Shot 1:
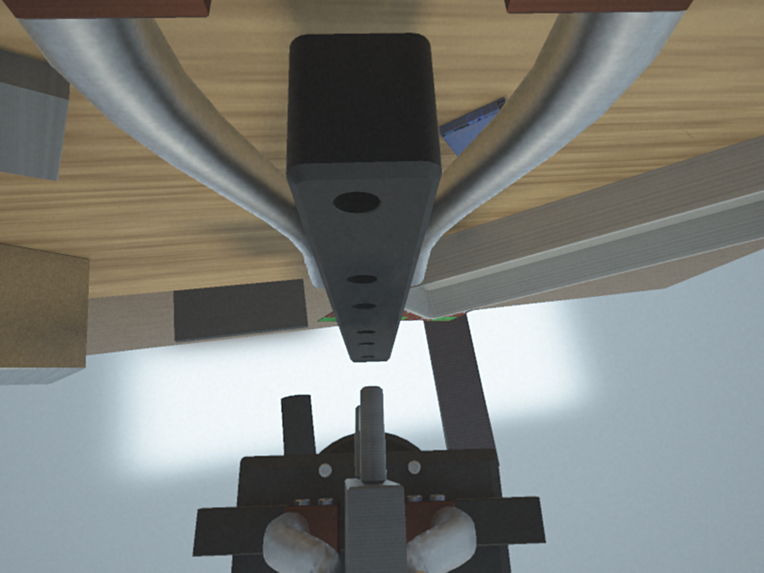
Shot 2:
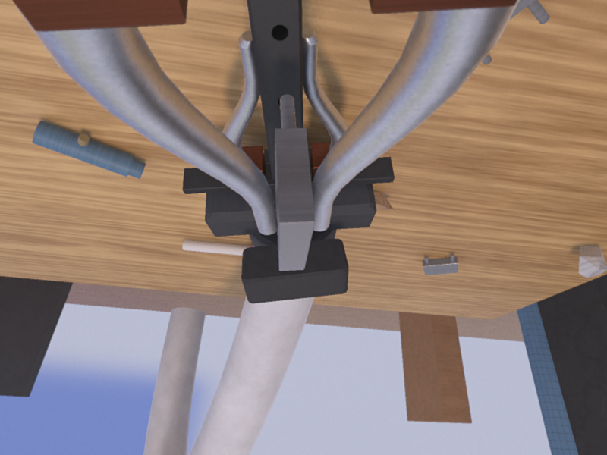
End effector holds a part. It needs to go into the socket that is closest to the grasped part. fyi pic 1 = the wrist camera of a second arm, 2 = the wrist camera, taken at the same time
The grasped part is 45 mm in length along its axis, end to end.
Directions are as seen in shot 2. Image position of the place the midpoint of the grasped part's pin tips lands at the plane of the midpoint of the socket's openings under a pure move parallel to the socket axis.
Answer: (284, 91)

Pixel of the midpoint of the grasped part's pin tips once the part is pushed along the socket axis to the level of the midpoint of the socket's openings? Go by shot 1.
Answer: (364, 312)

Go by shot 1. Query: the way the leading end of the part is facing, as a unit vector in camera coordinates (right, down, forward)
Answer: [-0.03, -0.93, 0.37]

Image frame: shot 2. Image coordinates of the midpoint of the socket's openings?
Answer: (282, 70)

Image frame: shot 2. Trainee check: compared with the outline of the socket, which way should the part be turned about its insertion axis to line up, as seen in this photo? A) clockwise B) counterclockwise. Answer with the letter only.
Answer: B

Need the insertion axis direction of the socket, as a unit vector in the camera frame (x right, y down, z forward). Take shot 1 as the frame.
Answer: [-0.04, -0.95, 0.29]

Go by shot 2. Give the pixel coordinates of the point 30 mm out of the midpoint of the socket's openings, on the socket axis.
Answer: (286, 136)

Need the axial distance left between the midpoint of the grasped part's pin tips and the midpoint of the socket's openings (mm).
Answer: 17.9 mm

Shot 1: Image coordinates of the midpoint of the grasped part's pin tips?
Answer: (367, 397)

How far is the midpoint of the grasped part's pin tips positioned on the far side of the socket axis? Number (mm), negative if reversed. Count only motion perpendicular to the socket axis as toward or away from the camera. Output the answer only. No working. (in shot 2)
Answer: 8.7

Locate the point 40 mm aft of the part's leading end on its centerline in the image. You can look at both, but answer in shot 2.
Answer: (293, 235)

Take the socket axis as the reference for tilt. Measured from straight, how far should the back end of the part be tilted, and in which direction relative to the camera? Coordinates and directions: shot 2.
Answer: 4°, toward the camera

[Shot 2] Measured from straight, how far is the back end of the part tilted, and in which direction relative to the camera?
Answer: 4°, away from the camera

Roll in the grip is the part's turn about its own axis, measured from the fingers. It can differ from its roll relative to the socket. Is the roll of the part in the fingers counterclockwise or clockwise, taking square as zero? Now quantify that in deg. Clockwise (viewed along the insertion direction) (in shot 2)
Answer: Clockwise, 4°

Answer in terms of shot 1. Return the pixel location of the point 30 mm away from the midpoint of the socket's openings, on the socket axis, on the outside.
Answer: (369, 457)

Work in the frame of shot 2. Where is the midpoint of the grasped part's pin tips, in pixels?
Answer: (285, 127)

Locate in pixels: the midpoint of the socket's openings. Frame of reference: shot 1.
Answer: (365, 321)

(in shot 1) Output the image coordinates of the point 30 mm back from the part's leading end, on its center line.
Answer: (370, 567)

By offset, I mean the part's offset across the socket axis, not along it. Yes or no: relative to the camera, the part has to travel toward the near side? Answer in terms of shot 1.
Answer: No

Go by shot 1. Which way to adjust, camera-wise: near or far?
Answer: Far.
